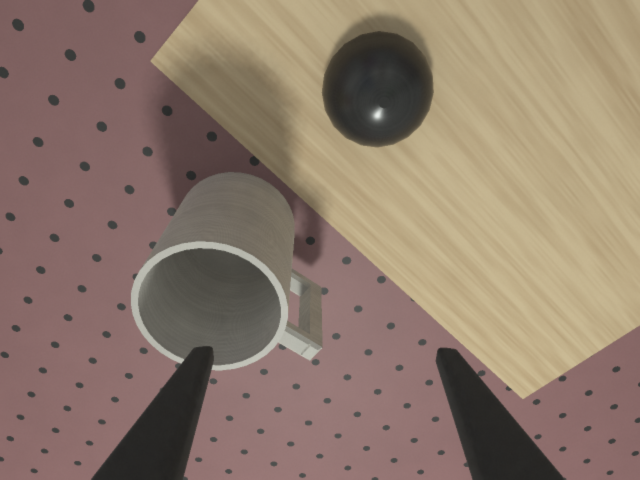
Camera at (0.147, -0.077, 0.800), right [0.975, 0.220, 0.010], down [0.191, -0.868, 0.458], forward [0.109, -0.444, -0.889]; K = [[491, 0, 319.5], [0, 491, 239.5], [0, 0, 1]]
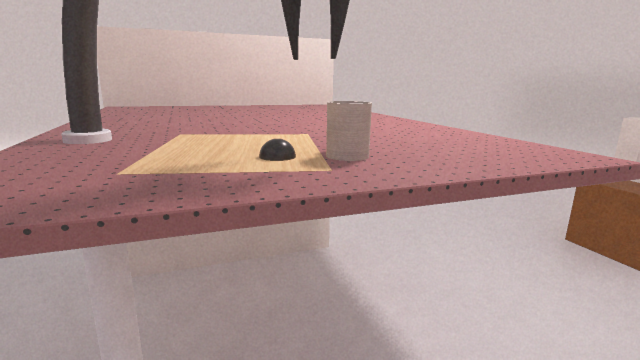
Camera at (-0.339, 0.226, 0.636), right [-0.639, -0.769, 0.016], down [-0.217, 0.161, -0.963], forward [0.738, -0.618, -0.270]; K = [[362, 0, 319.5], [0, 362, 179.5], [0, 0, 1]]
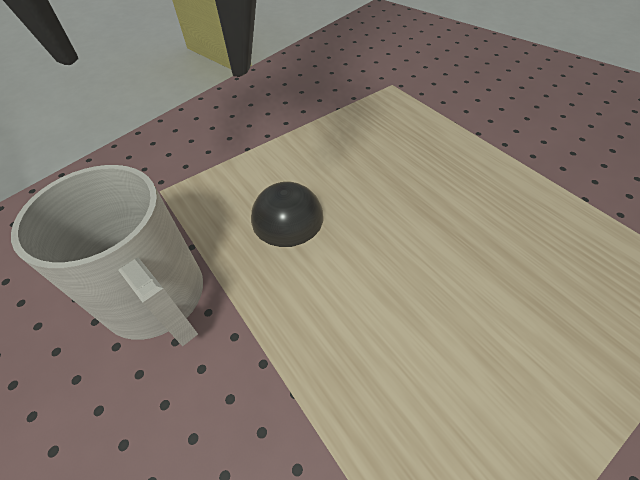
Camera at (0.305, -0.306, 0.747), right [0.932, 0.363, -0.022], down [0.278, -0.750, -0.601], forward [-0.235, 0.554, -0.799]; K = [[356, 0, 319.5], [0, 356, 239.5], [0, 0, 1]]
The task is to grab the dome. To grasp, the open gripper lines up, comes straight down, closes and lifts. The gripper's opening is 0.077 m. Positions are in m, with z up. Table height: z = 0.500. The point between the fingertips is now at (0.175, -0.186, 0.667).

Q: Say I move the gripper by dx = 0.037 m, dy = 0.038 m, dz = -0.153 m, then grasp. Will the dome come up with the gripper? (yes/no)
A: no

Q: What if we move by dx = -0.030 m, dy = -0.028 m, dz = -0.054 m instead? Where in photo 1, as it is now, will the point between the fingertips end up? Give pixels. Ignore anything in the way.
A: (245, 313)
